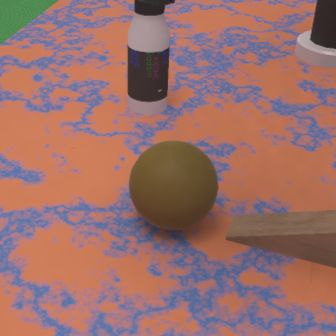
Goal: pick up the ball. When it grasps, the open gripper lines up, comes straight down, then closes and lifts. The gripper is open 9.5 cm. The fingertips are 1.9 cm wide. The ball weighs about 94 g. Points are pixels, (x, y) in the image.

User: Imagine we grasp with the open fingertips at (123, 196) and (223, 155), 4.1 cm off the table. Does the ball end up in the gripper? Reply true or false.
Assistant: true
